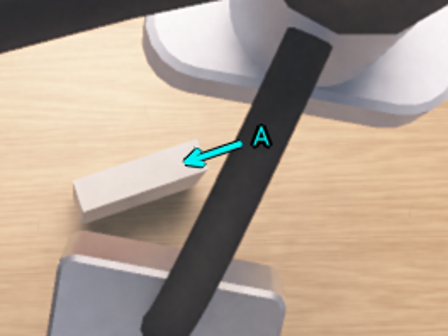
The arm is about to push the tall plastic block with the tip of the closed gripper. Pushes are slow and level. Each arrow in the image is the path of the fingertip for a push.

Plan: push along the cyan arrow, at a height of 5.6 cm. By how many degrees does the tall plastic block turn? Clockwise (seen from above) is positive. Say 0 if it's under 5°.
0
